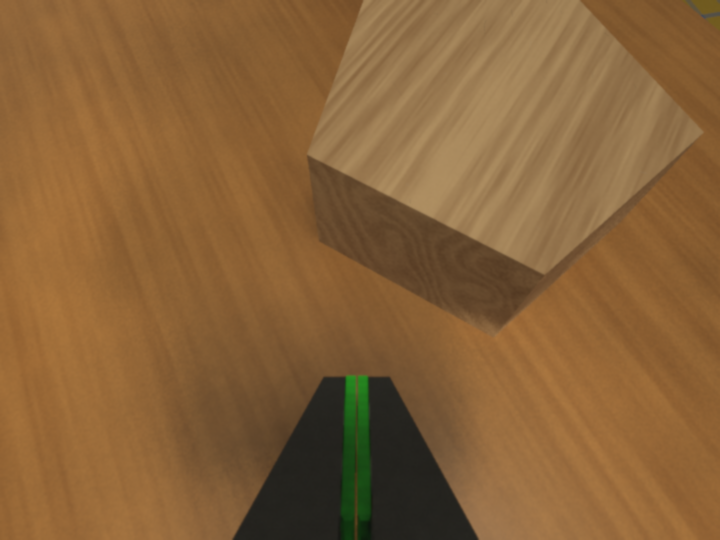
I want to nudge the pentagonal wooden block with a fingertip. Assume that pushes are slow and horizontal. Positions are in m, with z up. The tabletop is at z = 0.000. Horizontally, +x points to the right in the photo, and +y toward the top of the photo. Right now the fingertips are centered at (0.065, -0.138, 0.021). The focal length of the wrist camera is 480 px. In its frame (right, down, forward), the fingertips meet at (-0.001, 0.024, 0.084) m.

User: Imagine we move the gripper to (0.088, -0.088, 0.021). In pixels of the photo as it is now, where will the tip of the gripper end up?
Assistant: (460, 175)

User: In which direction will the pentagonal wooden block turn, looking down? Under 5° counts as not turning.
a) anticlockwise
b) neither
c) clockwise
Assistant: b

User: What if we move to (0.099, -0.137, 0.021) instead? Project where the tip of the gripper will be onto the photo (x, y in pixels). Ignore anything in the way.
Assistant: (544, 403)

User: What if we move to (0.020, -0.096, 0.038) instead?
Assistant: (105, 149)
